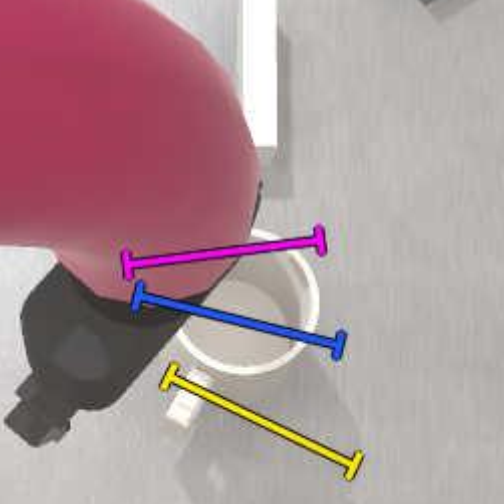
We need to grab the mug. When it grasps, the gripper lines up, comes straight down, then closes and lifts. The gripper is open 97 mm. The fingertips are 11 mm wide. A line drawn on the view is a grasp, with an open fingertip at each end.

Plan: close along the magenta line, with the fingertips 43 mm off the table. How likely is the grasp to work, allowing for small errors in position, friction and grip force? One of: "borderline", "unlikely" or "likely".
unlikely
